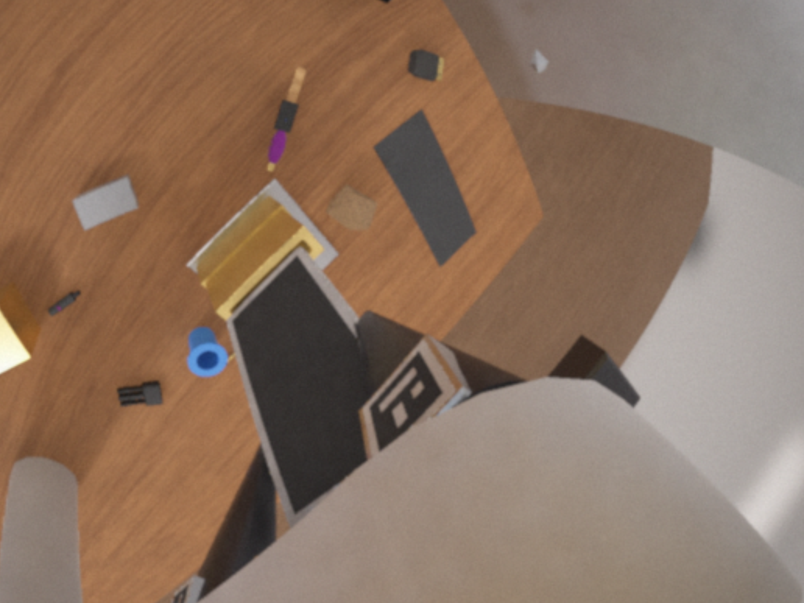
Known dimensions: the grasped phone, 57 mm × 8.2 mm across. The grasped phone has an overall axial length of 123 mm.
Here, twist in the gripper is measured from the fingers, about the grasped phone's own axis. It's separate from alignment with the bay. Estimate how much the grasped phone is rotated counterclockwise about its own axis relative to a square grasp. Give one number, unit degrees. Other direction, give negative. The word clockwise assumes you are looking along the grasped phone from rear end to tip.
-11.7
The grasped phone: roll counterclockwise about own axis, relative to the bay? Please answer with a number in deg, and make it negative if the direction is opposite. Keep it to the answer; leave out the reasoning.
3.6
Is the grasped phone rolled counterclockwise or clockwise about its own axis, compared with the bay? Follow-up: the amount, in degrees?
3.6° counterclockwise
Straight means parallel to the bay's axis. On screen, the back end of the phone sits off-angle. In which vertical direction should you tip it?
Up
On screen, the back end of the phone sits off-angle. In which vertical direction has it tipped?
Down
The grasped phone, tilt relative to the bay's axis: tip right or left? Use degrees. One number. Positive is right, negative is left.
4.2
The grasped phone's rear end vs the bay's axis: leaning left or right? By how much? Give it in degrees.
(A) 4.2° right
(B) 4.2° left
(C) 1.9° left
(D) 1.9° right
B
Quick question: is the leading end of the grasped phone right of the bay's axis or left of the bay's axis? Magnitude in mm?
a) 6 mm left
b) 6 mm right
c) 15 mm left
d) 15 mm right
a
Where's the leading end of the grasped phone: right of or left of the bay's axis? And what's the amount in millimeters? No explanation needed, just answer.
6 mm left
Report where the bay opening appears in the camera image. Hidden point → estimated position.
(270, 280)
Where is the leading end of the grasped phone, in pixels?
(266, 288)
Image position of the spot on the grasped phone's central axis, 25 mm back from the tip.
(278, 313)
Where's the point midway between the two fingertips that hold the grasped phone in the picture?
(313, 383)
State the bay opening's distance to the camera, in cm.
21.3 cm
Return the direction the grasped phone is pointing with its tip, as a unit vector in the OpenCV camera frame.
[-0.36, -0.52, 0.77]
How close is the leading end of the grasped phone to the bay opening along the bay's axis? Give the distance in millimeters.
14 mm
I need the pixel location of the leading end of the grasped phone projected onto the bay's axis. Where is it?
(278, 290)
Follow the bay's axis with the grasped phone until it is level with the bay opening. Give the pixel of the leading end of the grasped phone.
(259, 277)
